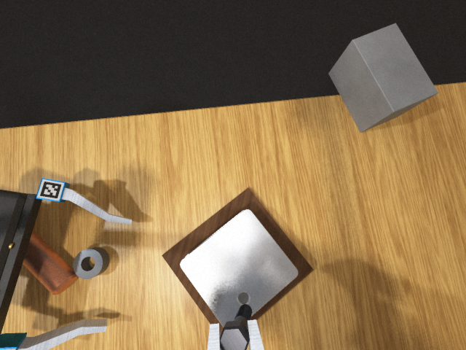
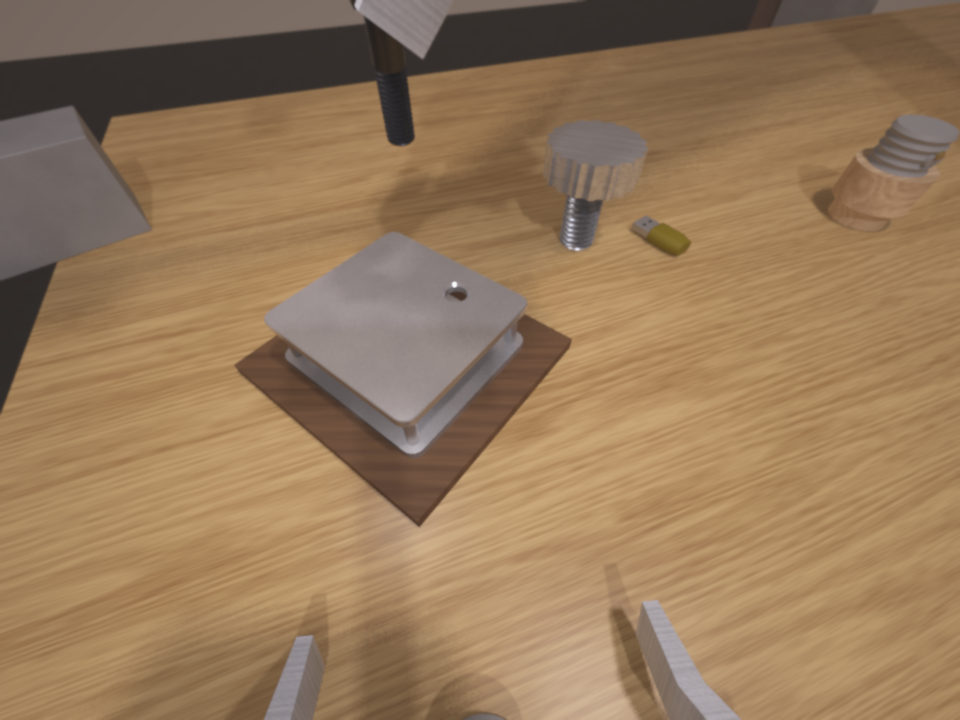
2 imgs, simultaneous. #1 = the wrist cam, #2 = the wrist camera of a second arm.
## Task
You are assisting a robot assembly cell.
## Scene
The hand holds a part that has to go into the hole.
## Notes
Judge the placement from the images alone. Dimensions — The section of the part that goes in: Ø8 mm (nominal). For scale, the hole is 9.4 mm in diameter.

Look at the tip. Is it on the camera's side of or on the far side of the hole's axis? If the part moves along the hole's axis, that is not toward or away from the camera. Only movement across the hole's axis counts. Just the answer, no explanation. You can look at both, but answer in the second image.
camera's side
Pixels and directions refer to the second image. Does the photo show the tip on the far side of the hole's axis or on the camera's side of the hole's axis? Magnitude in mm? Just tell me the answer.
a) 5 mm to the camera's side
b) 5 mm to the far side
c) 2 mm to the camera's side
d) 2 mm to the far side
a
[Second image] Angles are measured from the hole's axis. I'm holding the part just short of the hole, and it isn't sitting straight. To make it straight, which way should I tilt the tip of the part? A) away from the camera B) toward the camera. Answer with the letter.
B
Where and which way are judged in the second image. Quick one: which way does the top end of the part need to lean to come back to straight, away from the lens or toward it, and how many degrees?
Away from the lens, 12°
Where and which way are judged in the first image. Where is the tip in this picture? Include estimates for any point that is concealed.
[245, 310]
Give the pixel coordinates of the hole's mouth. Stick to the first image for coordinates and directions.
[243, 298]
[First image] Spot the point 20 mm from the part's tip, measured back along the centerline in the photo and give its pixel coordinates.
[240, 324]
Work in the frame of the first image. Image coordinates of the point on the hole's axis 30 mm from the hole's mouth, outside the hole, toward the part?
[246, 312]
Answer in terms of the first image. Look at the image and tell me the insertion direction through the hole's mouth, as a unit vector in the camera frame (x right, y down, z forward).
[-0.02, 0.17, 0.99]
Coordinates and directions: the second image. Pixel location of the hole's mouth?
[456, 292]
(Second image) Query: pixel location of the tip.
[401, 137]
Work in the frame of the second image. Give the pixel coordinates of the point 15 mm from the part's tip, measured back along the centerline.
[392, 82]
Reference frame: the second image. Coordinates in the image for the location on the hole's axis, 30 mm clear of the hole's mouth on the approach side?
[452, 228]
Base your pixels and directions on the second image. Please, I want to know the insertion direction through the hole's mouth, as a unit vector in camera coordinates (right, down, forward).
[0.00, 0.62, 0.79]
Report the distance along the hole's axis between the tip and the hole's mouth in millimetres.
64 mm
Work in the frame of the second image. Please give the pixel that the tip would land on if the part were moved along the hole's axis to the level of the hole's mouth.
[424, 302]
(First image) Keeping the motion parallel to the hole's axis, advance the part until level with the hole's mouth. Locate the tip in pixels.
[240, 281]
